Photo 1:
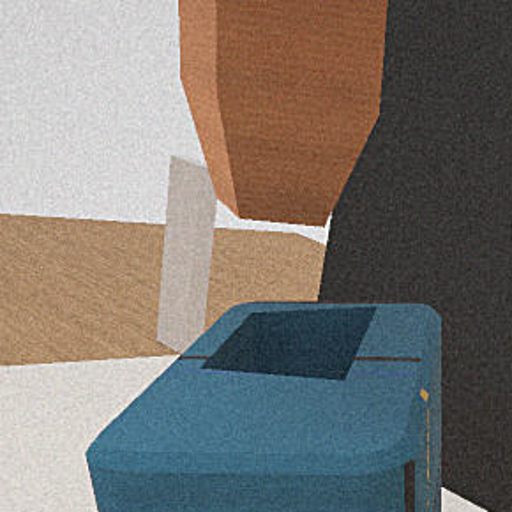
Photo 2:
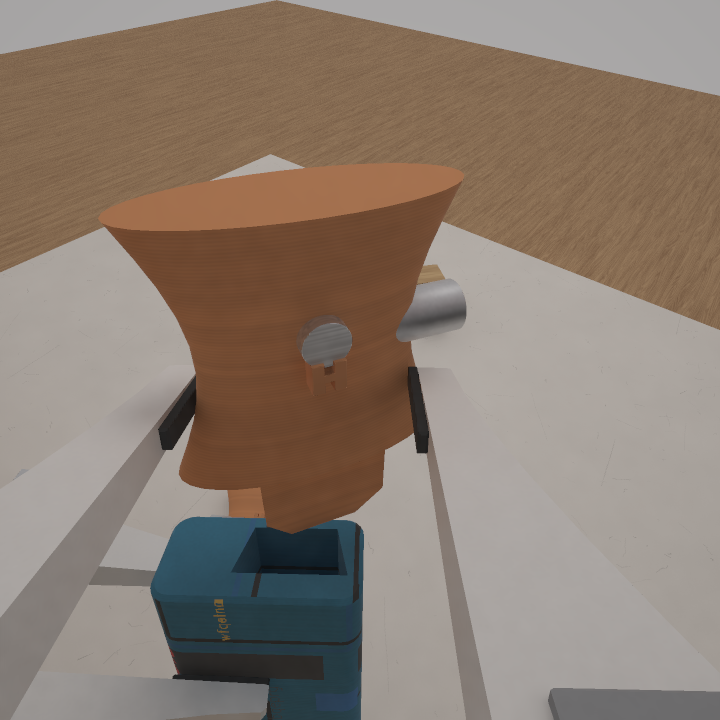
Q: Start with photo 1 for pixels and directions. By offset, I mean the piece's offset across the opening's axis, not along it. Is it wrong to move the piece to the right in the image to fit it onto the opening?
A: No
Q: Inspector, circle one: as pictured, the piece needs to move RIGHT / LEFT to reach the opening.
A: Right
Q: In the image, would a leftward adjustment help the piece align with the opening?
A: No
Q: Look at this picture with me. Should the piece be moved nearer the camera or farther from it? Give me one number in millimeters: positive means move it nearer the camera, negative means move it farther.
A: +7.4 mm
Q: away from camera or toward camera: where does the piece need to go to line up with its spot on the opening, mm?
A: toward camera, 7.4 mm
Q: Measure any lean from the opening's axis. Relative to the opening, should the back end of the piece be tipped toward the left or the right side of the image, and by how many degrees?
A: Toward the left side, 7 degrees
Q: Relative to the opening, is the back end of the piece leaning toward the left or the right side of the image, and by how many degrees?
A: Toward the right side, 7 degrees
